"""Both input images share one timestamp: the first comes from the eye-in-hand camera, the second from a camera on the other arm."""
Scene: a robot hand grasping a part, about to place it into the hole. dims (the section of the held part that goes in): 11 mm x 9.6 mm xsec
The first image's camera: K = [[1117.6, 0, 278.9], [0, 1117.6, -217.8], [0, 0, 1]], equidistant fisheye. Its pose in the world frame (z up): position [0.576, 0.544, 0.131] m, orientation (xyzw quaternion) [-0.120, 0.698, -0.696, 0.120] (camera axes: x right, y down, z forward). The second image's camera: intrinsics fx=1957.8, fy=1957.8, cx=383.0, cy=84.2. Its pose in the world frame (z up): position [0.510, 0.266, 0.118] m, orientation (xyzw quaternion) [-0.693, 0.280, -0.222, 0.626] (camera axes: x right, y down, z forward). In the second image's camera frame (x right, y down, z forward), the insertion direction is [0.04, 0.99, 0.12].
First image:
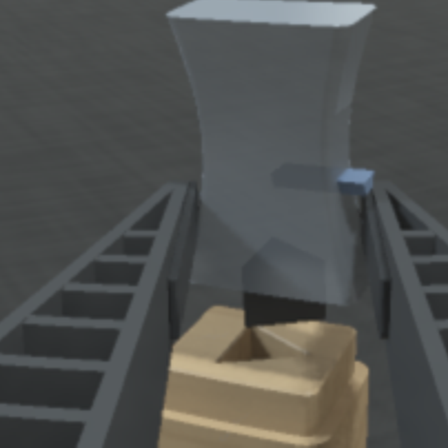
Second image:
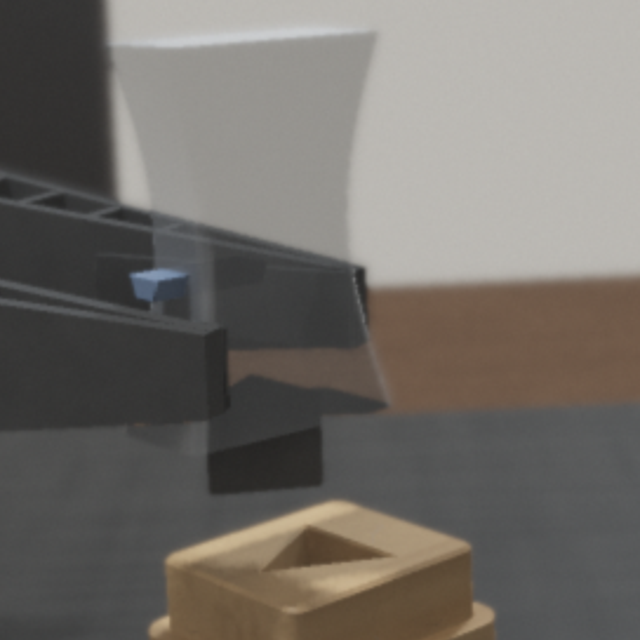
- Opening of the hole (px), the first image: (259, 346)
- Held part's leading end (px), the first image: (281, 314)
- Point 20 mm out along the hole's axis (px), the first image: (258, 220)
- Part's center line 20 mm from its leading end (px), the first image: (277, 181)
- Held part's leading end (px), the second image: (262, 482)
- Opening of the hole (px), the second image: (318, 550)
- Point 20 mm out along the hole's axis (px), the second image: (308, 350)
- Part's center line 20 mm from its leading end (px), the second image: (254, 278)
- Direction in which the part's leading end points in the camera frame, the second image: [0.03, 1.00, 0.09]
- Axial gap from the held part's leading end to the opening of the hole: 7.3 mm
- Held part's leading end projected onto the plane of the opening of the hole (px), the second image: (266, 555)
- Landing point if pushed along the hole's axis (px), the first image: (281, 359)

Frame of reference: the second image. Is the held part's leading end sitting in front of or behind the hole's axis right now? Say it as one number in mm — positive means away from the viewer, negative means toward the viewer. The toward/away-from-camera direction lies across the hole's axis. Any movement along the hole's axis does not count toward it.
-0.5

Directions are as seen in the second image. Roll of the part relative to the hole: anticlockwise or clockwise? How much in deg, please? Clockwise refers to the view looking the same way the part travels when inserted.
2° clockwise

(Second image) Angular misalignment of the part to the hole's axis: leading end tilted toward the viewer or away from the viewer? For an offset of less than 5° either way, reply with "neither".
neither

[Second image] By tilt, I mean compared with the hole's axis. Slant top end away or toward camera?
toward
